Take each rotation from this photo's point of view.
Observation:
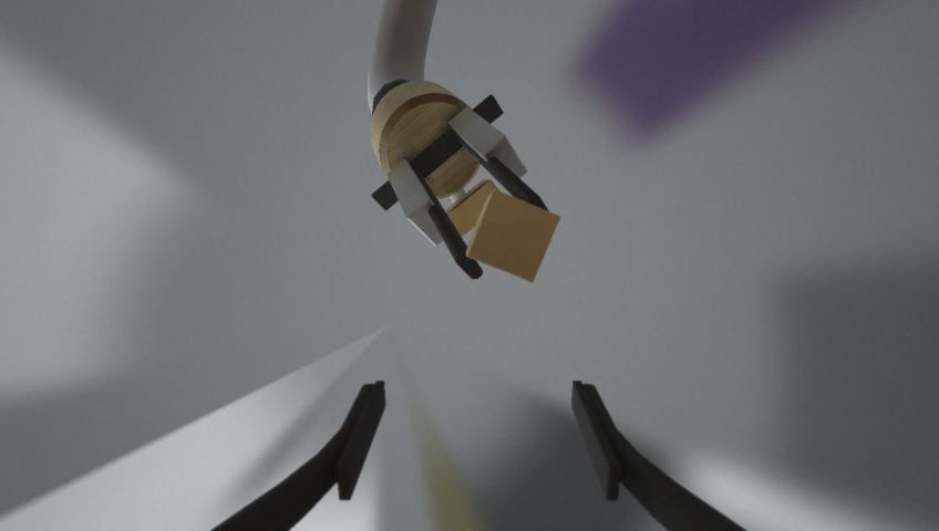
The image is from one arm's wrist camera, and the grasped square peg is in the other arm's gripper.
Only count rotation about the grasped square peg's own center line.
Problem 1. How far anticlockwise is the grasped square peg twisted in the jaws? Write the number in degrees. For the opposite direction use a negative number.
29

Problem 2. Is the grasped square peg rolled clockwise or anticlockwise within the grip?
Anticlockwise
